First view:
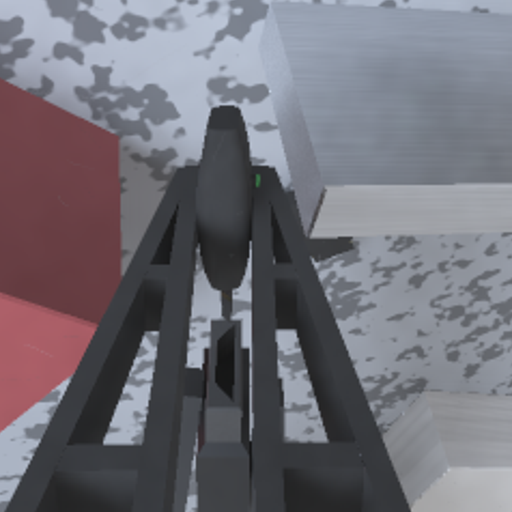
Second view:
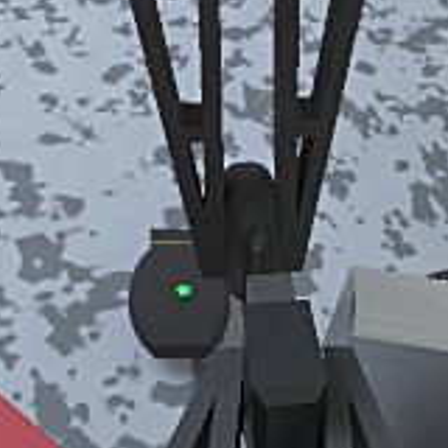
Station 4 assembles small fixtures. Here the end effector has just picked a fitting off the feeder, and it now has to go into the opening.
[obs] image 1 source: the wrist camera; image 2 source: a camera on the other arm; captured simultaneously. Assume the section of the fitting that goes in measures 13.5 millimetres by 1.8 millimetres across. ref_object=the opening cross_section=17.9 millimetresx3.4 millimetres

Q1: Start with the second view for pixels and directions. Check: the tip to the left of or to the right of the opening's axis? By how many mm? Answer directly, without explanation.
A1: Right, 0.3 mm
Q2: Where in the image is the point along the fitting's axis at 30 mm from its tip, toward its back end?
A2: (244, 209)
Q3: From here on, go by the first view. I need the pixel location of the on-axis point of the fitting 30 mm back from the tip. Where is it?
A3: (225, 138)
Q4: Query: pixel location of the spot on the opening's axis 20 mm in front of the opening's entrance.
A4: (225, 268)
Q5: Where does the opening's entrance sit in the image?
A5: (225, 360)
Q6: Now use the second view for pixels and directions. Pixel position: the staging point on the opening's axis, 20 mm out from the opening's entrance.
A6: (256, 252)
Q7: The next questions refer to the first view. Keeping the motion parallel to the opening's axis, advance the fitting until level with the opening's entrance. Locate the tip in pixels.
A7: (226, 360)
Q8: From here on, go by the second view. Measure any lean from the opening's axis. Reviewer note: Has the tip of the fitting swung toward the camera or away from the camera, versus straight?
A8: The tip has swung 11° toward the camera.
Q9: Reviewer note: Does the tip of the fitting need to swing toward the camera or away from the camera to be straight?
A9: The tip needs to swing 11° away from the camera.
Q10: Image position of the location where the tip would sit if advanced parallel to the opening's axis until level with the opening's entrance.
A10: (271, 330)
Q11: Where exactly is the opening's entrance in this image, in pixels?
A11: (269, 330)
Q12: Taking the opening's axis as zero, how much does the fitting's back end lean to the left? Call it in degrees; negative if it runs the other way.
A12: 3
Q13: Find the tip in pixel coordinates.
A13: (262, 278)
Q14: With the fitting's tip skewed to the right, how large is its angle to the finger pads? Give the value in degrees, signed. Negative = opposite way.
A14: 1
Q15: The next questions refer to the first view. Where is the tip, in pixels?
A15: (227, 302)
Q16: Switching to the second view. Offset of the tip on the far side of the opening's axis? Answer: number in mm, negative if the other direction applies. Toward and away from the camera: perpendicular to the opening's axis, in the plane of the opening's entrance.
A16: 0.1
